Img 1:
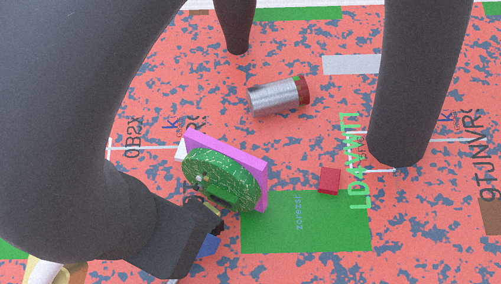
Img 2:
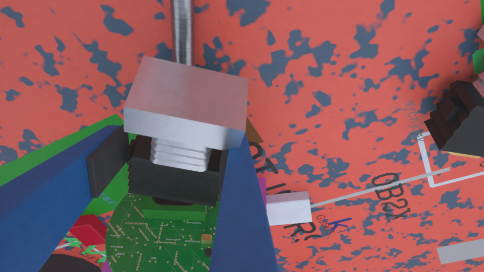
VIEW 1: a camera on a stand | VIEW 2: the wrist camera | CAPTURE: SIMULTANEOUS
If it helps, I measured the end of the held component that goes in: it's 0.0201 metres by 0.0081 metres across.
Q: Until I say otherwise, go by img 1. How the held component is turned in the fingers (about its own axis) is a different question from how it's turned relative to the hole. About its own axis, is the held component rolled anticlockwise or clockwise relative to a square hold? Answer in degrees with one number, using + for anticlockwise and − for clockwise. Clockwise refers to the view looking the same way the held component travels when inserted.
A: -1
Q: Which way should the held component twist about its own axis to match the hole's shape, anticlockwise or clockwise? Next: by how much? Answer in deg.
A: 0 degrees
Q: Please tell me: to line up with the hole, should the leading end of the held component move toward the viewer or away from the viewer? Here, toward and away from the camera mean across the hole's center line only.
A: away
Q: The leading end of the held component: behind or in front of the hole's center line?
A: in front
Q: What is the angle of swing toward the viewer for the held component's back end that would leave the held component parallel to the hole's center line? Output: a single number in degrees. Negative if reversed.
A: -1
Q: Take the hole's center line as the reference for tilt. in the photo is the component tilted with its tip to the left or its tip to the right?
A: right
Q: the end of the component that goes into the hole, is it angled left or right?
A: right
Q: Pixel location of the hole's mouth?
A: (220, 201)
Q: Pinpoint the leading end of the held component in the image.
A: (213, 208)
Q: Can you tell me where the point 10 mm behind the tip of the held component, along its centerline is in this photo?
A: (205, 215)
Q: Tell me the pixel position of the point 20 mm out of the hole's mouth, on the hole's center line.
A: (209, 219)
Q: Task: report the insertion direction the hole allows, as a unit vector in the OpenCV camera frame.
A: [0.48, -0.75, 0.46]
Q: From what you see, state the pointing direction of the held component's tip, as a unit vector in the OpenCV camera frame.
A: [0.65, -0.60, 0.46]
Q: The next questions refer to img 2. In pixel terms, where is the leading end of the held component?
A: (174, 189)
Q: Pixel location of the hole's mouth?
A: (176, 195)
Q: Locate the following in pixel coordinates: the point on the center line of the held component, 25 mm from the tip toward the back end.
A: (180, 157)
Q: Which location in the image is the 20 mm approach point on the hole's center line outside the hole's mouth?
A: (171, 168)
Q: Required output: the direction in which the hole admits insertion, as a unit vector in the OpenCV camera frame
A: [-0.02, 0.73, 0.68]
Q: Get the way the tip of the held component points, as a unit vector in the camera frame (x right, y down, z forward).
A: [-0.24, 0.65, 0.73]
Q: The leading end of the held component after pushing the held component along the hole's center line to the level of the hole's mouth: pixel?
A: (177, 203)
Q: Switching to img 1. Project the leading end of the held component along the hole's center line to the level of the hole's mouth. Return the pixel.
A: (219, 198)
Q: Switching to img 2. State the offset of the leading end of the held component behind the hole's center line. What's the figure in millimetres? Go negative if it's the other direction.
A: -5.2
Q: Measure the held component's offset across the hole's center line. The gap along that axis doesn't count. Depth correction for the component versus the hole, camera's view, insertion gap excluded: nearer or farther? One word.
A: farther
